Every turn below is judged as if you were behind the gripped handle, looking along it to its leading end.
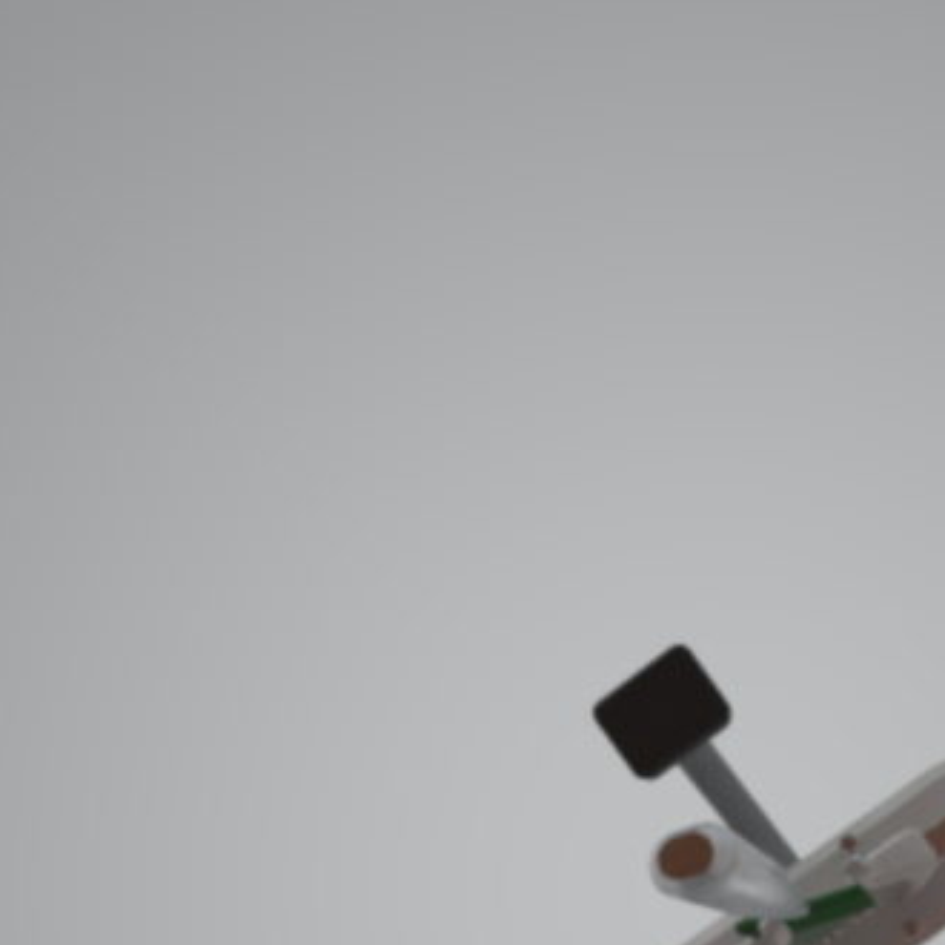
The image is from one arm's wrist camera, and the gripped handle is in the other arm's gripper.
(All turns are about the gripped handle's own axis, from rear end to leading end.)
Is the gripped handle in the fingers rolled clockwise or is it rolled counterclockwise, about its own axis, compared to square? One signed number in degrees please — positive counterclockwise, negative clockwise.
18
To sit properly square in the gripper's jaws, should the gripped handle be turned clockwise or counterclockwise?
clockwise
